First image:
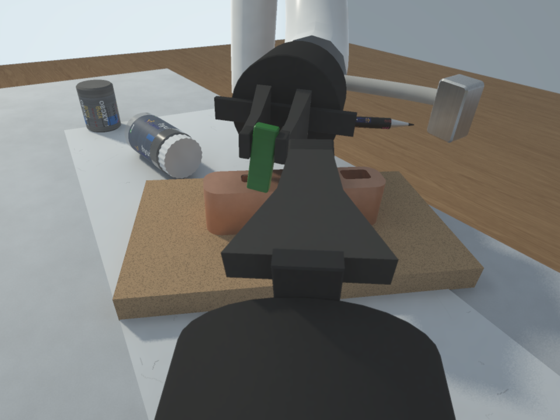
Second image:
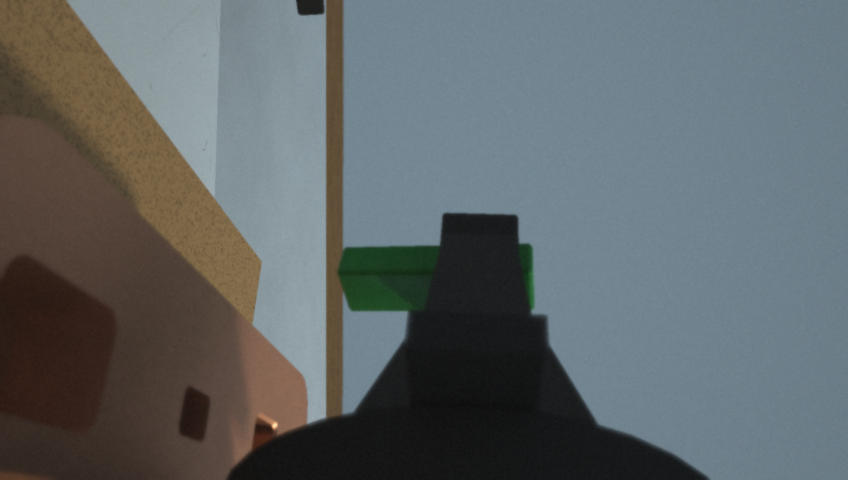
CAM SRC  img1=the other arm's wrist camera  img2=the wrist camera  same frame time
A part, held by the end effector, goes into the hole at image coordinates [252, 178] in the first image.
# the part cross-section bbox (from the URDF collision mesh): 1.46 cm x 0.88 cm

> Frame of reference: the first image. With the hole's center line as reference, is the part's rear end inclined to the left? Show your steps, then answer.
Tip at [258, 188]
30 mm back along its center line: [264, 147]
If it were straight, that would be at [258, 147]
The difference has a component of 5.2 px to the right
At about 1.6 px/mm, that's 5.2 / 1.6 = 3.2 mm
Its rear end leans asin(3.2 / 30) = 6° that way, so its tip points to the left
=> No

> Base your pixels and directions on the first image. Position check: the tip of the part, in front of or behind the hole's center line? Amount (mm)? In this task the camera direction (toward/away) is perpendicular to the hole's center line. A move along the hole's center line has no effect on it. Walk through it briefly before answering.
The first image: tip at [258, 188], hole at [252, 178]
The second image: tip at [346, 279], hole at [264, 446]
Let g be the gap along the axis, d the offset away from the first image's camera, and s the offset to the right in the first image
s ≈ 4.1 mm
In the first image it looks -6.8 mm out along the axis: 0.87 g + 0.49 d = -6.8
In the second image it looks -38.5 mm across the axis (down is positive): 0.98 d - 0.21 s = -38.5
Solving: g = 13.8 mm, d = -38.4 mm
=> 38.4 mm in front

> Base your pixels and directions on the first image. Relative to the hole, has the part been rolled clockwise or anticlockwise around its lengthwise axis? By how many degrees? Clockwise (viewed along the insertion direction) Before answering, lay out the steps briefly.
Across its tip, its midline runs from [248, 185] to [267, 190]
Matched to the hole, that would run from [248, 187] to [267, 188]
So it's rolled about 22° clockwise
=> 22° clockwise

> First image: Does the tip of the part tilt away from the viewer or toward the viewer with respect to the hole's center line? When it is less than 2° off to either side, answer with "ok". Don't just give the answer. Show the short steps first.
Tip at [258, 188]
30 mm back along its center line: [264, 147]
If it were straight, that would be at [258, 147]
The difference has a component of 0.2 px away from the viewer
At about 0.68 px/mm, that's 0.2 / 0.68 = 0.3 mm
Its rear end leans asin(0.3 / 30) = 1° that way, so its tip points toward the viewer
=> ok

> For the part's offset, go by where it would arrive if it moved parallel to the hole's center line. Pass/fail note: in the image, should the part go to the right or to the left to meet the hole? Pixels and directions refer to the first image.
To the left

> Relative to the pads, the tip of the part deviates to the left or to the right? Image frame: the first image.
Left
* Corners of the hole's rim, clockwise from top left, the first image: [241, 175], [262, 174], [264, 181], [242, 181]
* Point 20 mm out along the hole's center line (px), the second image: [356, 450]
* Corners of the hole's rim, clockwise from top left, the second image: [257, 414], [277, 426], [271, 476], [249, 469]
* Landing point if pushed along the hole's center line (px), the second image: [287, 277]
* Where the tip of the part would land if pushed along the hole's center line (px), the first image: [258, 205]

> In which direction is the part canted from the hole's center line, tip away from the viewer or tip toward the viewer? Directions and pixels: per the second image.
Away
